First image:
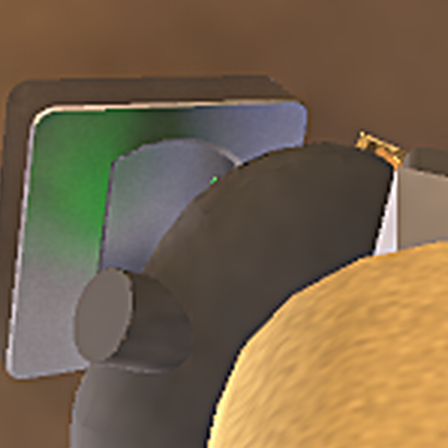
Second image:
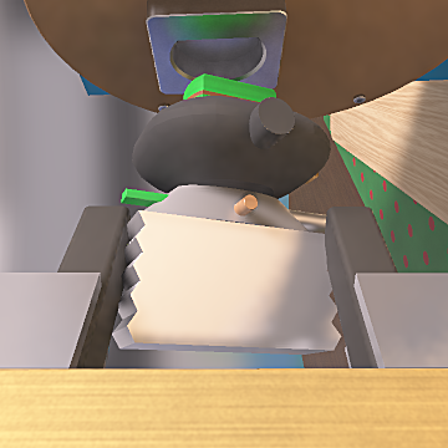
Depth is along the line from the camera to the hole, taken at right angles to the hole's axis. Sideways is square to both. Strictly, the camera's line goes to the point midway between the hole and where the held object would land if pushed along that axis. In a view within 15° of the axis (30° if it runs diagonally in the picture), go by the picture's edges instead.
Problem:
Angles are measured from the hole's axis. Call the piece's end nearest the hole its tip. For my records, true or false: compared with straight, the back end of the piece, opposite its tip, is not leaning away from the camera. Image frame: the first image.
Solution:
False

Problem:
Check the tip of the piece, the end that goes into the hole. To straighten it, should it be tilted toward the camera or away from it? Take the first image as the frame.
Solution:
Away from it

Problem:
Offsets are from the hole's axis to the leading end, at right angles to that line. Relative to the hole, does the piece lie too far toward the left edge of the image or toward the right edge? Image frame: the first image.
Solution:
It lies too far toward the right edge.

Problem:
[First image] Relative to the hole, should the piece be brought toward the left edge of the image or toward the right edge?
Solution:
It should be brought toward the left edge.

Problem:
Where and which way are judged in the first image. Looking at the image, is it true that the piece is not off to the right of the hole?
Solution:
No

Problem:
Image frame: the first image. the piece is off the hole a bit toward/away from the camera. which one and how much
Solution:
toward, 1.4 mm

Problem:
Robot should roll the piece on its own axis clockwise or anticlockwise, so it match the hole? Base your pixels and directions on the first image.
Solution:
anticlockwise

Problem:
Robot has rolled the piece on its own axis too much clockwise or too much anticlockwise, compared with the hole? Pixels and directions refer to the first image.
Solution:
clockwise
